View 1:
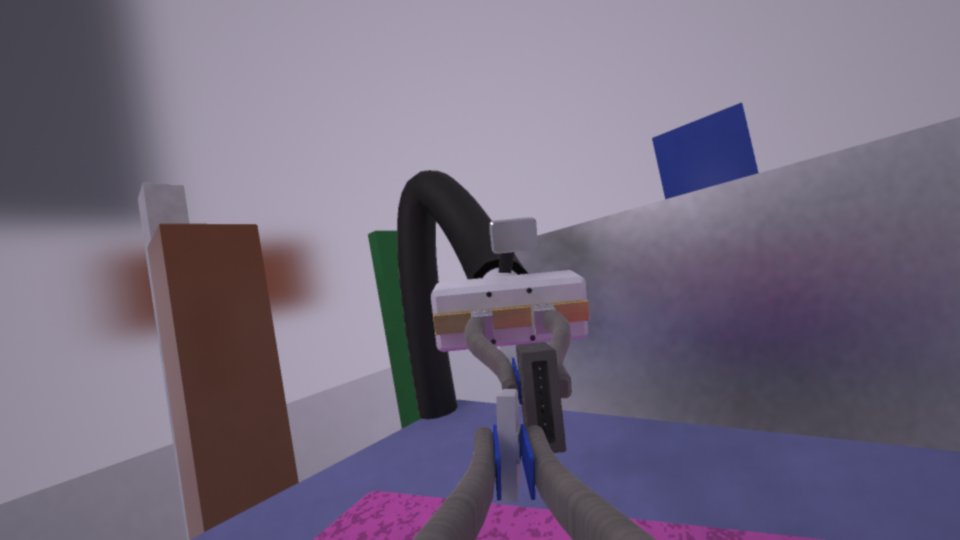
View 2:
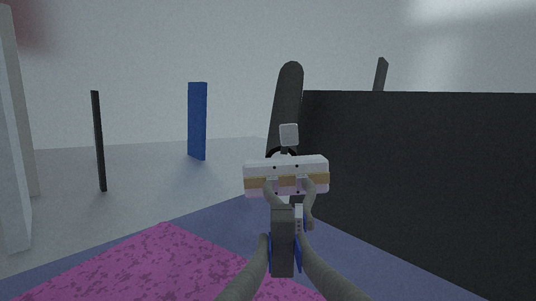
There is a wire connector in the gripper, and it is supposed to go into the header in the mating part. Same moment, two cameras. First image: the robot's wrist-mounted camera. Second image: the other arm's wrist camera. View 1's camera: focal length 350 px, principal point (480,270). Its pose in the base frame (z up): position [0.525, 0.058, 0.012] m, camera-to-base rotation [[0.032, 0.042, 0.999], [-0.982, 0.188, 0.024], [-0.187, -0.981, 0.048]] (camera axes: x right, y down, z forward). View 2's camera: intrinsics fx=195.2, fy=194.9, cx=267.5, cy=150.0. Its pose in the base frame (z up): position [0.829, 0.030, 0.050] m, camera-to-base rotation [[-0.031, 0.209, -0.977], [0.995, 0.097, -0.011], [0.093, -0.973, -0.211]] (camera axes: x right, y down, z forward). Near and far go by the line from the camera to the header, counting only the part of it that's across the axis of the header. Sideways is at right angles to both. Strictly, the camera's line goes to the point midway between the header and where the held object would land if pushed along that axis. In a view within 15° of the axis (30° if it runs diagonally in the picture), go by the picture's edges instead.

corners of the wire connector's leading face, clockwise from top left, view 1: (502,388), (517,389), (520,477), (504,476)
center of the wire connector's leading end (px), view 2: (299,236)
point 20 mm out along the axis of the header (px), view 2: (279,216)
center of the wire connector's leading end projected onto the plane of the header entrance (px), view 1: (510,427)

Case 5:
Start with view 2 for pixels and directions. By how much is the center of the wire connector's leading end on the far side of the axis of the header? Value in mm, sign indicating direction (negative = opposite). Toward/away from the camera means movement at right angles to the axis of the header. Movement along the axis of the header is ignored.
12.7

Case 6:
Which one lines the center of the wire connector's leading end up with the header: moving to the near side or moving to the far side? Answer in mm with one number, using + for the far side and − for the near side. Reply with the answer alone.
-12.7
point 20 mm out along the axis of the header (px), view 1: (552,418)

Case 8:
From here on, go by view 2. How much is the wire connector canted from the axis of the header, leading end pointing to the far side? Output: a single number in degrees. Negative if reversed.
4

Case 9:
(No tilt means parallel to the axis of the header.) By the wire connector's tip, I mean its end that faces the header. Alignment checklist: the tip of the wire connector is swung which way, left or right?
left

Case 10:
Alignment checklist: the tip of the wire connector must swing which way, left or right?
right
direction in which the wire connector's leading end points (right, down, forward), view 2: [-0.17, 0.32, -0.93]

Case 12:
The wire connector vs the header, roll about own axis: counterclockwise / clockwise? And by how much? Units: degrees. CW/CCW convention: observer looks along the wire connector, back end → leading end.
4° clockwise

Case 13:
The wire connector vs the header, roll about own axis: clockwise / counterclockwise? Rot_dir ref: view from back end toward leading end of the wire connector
clockwise
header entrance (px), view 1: (543,401)
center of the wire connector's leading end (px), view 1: (511,432)
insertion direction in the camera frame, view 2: [0.00, 0.22, -0.98]
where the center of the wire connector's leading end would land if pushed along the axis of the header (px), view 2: (300,240)

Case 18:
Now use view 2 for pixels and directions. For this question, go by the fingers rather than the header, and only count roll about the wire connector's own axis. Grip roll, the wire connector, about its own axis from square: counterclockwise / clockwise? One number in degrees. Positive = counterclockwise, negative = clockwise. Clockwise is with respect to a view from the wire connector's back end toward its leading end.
0

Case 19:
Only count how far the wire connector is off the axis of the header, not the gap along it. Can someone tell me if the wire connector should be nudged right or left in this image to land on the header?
It should be nudged left.
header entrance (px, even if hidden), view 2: (280,229)
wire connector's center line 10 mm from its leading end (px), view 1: (509,439)
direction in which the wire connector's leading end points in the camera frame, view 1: [0.18, 0.15, 0.97]

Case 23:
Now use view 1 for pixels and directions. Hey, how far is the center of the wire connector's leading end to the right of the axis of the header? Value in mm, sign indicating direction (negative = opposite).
-18.2

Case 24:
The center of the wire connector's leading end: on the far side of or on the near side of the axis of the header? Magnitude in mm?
5.5 mm to the far side

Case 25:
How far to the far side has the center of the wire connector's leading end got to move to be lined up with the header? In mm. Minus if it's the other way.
-5.5
